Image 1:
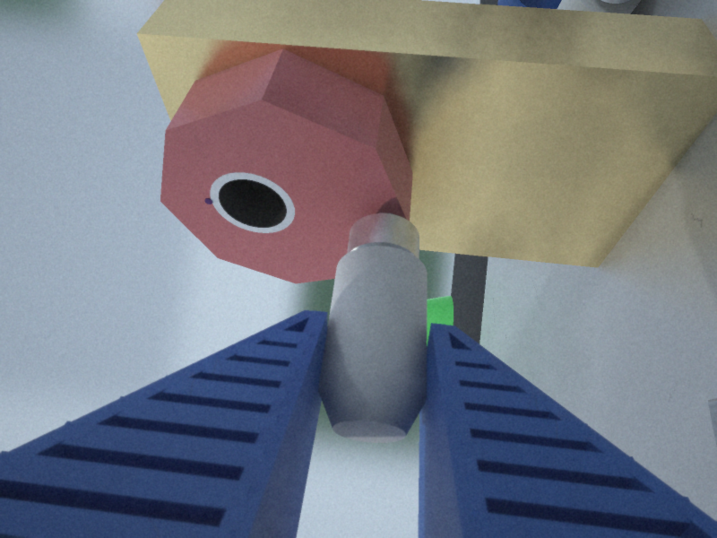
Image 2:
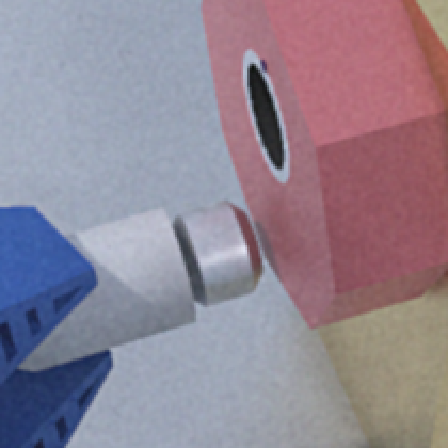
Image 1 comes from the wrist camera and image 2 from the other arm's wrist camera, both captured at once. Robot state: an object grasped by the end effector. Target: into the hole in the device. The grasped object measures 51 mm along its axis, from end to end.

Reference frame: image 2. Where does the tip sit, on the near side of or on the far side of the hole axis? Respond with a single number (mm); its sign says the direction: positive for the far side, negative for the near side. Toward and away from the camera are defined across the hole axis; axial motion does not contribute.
28.5
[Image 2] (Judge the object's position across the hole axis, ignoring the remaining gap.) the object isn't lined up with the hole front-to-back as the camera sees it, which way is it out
back, away from the camera
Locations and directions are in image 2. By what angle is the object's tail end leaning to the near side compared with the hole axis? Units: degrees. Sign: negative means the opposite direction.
-1
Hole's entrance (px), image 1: [252, 204]
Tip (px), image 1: [384, 229]
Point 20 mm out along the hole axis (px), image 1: [230, 266]
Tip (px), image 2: [251, 242]
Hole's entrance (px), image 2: [265, 116]
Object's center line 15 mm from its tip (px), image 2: [172, 266]
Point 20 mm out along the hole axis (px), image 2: [146, 149]
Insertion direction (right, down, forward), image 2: [0.95, -0.26, 0.15]
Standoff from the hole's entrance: 2.4 mm
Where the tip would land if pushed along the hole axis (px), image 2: [264, 238]
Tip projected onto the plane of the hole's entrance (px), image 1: [385, 222]
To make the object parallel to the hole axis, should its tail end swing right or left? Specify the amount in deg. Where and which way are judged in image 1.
1 degree left
